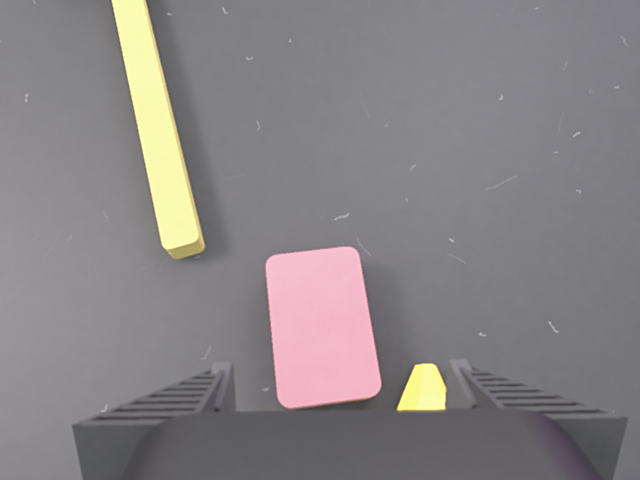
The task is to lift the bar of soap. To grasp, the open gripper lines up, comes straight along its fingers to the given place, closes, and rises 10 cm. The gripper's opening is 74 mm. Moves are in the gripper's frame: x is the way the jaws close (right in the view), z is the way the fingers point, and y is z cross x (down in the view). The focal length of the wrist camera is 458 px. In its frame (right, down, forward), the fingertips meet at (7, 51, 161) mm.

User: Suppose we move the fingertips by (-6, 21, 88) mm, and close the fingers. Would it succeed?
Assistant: Yes.

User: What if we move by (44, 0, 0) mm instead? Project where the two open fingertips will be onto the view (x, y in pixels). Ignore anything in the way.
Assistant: (360, 384) and (569, 381)

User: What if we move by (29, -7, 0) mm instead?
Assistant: (319, 368) and (531, 365)
